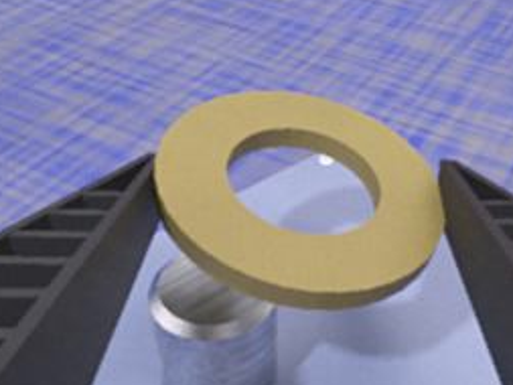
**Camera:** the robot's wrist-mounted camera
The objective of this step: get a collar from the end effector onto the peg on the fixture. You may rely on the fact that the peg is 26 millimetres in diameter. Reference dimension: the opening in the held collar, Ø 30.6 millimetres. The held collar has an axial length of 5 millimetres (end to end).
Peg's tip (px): (213, 283)
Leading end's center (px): (299, 196)
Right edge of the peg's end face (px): (267, 280)
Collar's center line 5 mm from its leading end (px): (304, 178)
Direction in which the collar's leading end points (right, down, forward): [-0.23, 0.73, 0.64]
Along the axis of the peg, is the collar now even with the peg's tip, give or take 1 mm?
No
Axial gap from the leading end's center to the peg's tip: 14.9 mm
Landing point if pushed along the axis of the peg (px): (298, 251)
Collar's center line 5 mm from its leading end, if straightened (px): (300, 176)
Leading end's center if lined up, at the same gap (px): (208, 227)
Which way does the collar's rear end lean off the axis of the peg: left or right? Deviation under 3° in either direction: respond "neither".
Right
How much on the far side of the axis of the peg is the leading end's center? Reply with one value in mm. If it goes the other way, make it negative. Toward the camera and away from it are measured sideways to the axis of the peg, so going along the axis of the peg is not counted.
8.4
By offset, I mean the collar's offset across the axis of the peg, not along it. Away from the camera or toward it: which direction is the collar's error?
Away from the camera.
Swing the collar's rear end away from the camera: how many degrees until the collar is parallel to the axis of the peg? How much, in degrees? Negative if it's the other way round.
3.8
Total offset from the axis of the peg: 19.5 mm
